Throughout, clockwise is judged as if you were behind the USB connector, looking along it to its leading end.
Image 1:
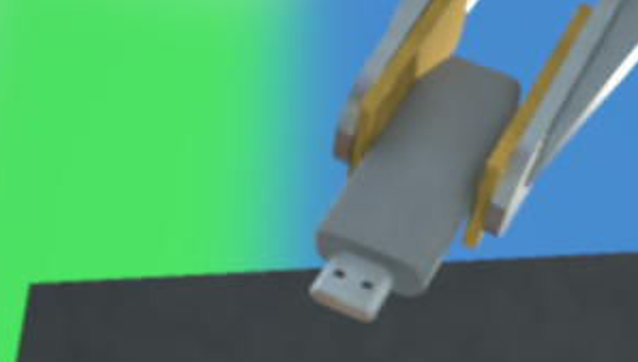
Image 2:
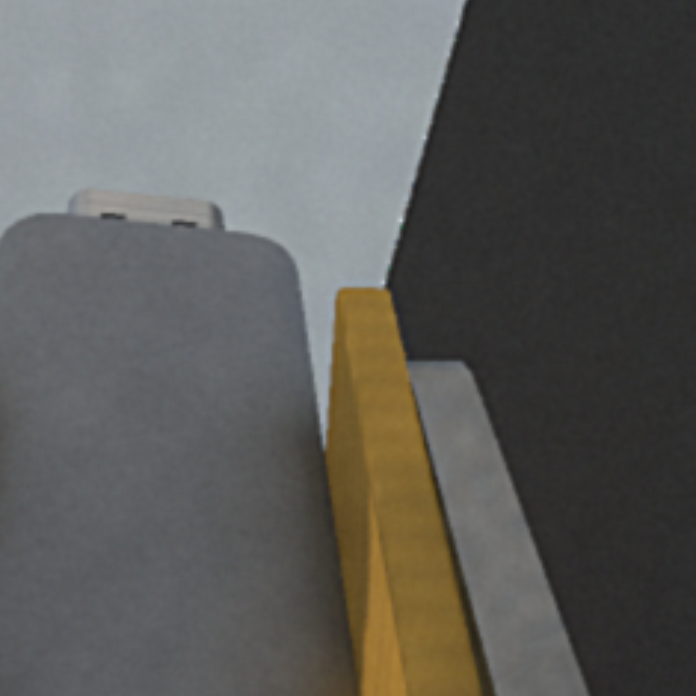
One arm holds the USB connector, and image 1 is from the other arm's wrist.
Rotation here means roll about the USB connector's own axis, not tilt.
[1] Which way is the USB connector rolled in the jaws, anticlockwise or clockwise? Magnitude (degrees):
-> Clockwise, 6°

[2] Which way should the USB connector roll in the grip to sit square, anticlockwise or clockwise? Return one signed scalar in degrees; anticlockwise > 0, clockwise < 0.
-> +6
